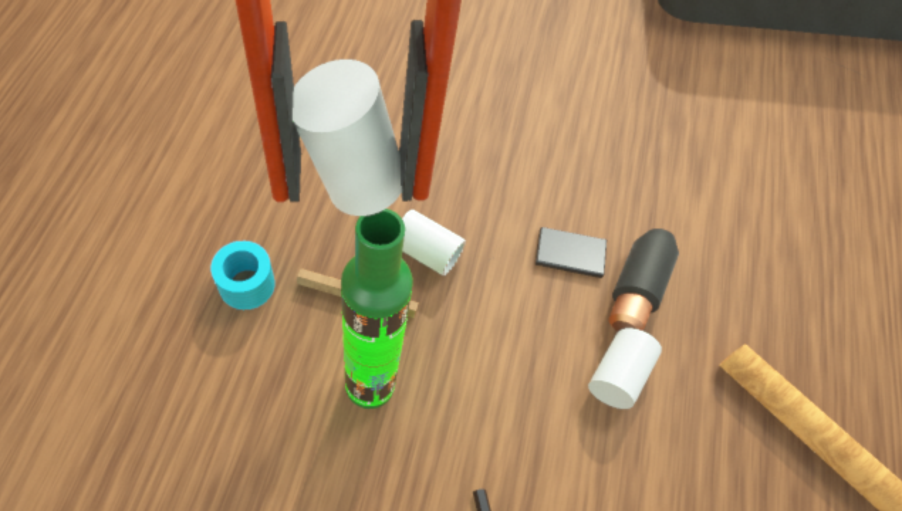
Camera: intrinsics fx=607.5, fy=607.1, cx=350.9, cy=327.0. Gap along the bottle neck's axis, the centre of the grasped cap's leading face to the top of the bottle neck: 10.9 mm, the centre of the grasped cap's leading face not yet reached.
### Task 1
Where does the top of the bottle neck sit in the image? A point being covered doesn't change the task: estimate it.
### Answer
(380, 227)

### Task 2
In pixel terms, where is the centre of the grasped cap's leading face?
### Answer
(367, 183)

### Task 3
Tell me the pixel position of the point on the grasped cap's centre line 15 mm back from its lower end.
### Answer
(348, 136)

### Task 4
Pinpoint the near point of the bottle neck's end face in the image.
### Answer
(379, 249)

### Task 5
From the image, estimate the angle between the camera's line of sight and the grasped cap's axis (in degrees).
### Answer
40.5

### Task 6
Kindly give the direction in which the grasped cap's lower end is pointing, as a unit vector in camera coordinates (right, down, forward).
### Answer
[0.26, 0.41, 0.87]

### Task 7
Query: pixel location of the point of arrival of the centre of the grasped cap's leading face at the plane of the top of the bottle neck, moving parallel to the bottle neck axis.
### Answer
(366, 213)

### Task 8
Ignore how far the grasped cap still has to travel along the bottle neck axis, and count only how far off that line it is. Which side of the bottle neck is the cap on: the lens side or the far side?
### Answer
the far side

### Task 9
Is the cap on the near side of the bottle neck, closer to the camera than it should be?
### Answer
No

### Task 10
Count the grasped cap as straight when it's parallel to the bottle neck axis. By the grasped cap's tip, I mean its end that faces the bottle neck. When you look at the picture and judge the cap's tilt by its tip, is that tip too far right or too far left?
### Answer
The tip is too far right.

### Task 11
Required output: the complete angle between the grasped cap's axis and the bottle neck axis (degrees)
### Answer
14.9
